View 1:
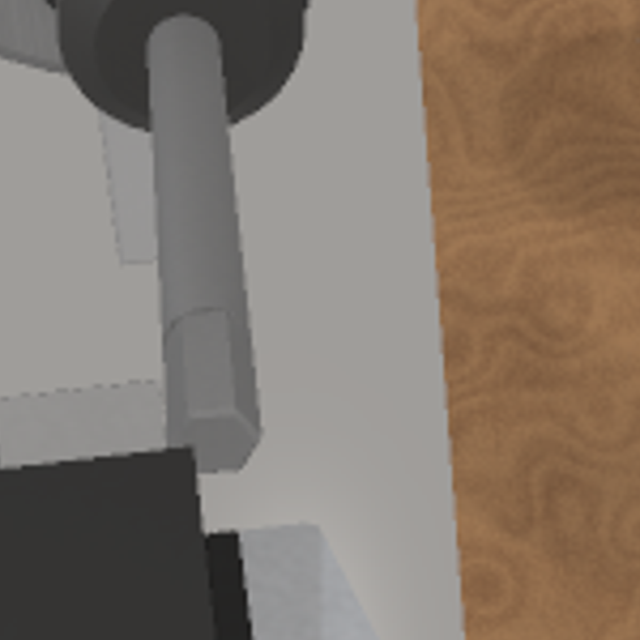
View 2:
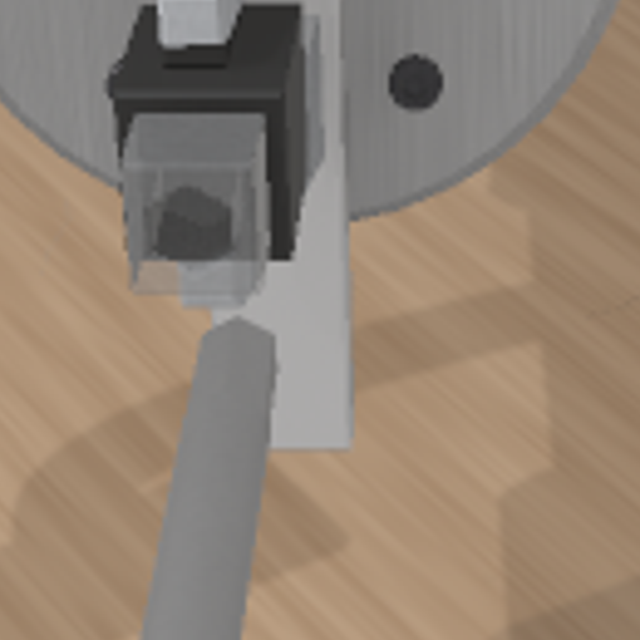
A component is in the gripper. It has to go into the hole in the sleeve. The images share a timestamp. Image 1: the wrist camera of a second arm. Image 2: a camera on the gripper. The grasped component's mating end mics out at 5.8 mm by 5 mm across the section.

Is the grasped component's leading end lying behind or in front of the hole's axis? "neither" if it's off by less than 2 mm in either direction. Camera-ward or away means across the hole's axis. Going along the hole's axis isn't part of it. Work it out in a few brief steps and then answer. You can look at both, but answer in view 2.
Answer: View 2: tip at (240, 350), hole at (190, 232)
View 1: tip at (215, 444), hole at (83, 443)
Let g be the gap along the axis, d the offset away from view 2's camera, and s the offset to the right in view 2
s ≈ 4.9 mm
In view 2 it looks 6.7 mm out along the axis: 0.47 g + 0.88 d - 0.03 s = 6.7
In view 1 it looks -0.5 mm out along the axis: 0.64 g + 0.25 d - 0.72 s = -0.5
Solving: g = 2.1 mm, d = 6.6 mm
Answer: behind
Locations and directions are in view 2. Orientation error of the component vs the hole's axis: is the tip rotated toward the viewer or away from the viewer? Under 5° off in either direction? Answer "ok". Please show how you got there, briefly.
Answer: If it were straight, the component would be seen about 30° from end-on
It's seen about 32° from end-on
Its back end leans 32 - 30 = 2° away from the viewer, so its tip points toward the viewer
Answer: ok
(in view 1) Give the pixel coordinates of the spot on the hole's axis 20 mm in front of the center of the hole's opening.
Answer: (73, 248)
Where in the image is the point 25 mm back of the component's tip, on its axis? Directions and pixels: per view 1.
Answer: (196, 214)
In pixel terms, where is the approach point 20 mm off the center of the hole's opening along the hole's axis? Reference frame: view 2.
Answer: (153, 386)
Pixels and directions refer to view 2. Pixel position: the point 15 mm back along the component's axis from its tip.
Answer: (218, 475)
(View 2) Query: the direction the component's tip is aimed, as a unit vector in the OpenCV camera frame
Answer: [0.07, -0.64, 0.77]
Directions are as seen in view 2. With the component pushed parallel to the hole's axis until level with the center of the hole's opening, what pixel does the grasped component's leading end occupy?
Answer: (243, 334)
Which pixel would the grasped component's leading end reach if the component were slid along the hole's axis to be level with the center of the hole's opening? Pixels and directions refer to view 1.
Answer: (218, 468)
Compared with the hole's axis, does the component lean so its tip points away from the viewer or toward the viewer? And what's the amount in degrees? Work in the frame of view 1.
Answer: 0°
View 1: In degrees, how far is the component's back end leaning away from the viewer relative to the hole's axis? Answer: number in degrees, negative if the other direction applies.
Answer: 0
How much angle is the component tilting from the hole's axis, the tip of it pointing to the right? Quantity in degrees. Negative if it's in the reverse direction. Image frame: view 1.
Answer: -2
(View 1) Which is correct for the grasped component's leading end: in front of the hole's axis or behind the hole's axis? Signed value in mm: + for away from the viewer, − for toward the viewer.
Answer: 2.9
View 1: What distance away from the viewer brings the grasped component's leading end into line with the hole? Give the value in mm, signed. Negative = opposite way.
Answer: -2.9
